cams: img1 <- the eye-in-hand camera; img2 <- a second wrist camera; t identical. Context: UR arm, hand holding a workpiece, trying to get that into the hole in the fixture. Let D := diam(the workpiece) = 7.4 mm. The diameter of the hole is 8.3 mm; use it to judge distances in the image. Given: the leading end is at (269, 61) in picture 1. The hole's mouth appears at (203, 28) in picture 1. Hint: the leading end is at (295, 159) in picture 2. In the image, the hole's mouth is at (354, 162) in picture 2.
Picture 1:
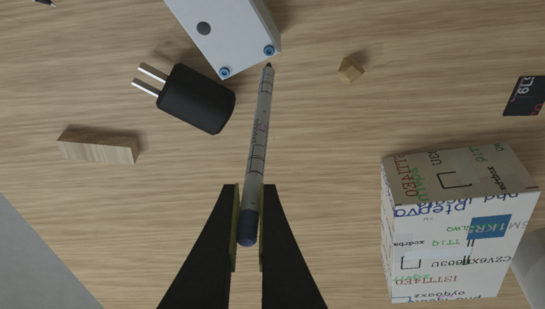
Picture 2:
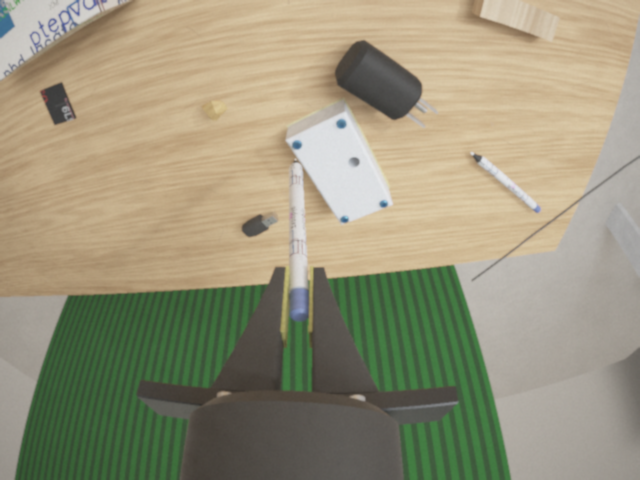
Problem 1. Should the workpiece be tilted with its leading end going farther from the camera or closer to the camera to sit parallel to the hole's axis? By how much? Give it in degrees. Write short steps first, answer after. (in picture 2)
If it were straight, the workpiece would be seen about 30° from end-on
It's seen about 28° from end-on
Its back end leans 30 - 28 = 2° closer to the camera, so its leading end points farther from the camera
Answer: closer, 2°
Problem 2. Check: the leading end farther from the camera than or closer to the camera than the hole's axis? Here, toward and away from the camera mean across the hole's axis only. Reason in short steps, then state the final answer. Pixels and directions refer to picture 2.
Picture 2: leading end at (295, 159), hole at (354, 162)
Picture 1: leading end at (269, 61), hole at (203, 28)
Let g be the gap along the axis, d the offset away from picture 2's camera, and s the offset to the right in picture 2
s ≈ -36.7 mm
In picture 2 it looks -7.2 mm out along the axis: 0.51 g + 0.85 d + 0.13 s = -7.2
In picture 1 it looks 4.5 mm out along the axis: 0.46 g - 0.81 d + 0.36 s = 4.5
Solving: g = 16.3 mm, d = -12.6 mm
Answer: closer
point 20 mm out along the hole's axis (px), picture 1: (198, 45)
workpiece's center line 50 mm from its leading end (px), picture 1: (261, 120)
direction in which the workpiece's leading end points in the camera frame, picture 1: [0.07, -0.72, 0.69]
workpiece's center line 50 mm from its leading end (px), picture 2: (296, 209)
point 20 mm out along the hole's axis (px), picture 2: (356, 178)
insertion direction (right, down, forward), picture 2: [0.00, -0.68, 0.73]
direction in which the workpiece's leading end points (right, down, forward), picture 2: [-0.07, -0.67, 0.74]
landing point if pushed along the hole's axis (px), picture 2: (296, 146)
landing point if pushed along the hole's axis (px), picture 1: (269, 46)
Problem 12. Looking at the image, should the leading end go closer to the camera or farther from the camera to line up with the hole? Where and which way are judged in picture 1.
closer
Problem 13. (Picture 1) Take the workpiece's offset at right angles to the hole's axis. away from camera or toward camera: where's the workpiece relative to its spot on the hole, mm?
away from camera, 4.0 mm
